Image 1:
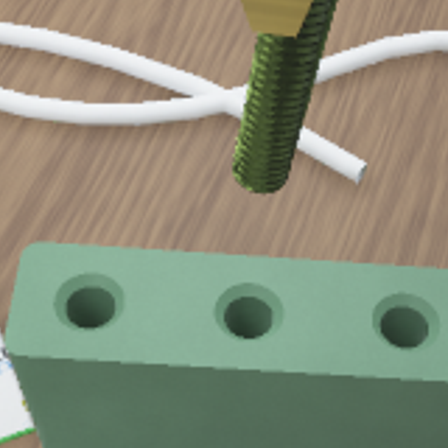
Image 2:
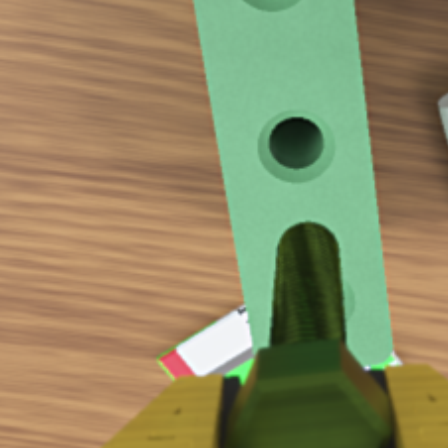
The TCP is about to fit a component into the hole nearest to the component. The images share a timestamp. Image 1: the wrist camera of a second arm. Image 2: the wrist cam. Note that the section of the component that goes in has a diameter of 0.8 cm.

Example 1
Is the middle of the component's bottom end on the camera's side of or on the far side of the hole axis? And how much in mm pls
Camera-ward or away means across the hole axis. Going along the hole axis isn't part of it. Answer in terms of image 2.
Far side, 0.1 mm
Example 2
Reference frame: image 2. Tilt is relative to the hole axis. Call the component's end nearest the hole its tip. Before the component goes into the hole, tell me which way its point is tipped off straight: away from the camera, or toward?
Away
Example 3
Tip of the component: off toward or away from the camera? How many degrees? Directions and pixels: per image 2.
Away, 6°
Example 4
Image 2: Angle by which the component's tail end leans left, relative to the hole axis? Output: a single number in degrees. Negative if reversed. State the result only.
1
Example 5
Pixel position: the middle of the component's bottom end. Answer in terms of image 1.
(260, 173)
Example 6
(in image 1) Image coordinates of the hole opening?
(249, 312)
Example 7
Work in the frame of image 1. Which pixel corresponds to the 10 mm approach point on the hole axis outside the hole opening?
(252, 279)
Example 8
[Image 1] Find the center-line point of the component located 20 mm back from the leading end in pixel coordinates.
(286, 60)
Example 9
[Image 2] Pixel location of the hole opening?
(296, 146)
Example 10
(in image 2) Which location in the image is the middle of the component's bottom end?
(308, 250)
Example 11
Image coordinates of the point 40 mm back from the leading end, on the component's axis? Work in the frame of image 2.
(308, 398)
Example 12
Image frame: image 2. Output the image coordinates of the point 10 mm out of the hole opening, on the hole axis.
(297, 170)
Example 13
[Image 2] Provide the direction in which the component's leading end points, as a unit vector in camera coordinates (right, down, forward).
[-0.01, -0.30, 0.95]
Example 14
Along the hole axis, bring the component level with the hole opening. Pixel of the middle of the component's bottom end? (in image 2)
(301, 147)
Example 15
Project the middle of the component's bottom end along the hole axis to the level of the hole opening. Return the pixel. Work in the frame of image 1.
(247, 315)
